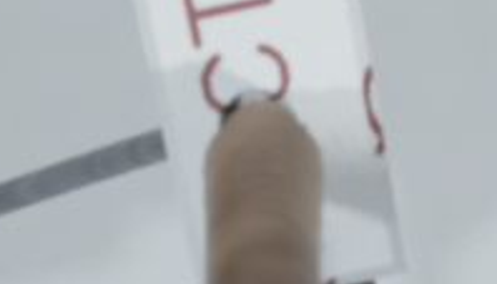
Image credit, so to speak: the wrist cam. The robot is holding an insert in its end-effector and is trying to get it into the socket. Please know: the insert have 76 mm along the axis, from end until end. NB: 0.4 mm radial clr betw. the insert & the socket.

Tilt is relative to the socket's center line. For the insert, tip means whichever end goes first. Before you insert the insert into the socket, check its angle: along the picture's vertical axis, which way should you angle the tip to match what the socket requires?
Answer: Down
